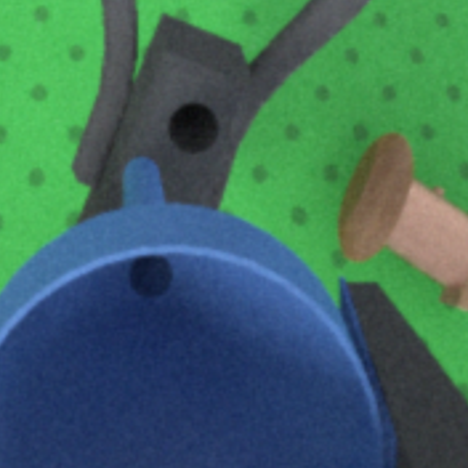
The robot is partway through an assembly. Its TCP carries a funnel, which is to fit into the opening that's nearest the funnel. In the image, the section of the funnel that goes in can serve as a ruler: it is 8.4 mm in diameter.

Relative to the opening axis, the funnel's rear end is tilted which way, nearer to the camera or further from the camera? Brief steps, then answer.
Tip at (141, 175)
50 mm back along its center line: (156, 341)
If it were straight, that would be at (144, 353)
The difference has a component of 10.5 px nearer to the camera
At about 7.41 px/mm, that's 10.5 / 7.41 = 1.4 mm
Its rear end leans asin(1.4 / 50) = 2° that way, so its tip points further from the camera
Final answer: Nearer
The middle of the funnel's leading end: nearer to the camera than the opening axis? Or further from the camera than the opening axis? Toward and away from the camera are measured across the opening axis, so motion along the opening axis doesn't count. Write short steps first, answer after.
Tip at (141, 175), opening at (193, 128)
Gap along the axis ≈ 3.8 mm
Pushed straight in, it lands at (141, 165)
Its miss has a component of 33.4 px further from the camera
Scale that way ≈ 5.22 px/mm
Offset = 33.4 / 5.22 = 6.4 mm
Final answer: Further
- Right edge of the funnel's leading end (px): (159, 173)
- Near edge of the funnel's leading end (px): (140, 157)
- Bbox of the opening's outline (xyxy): [168, 102, 218, 153]
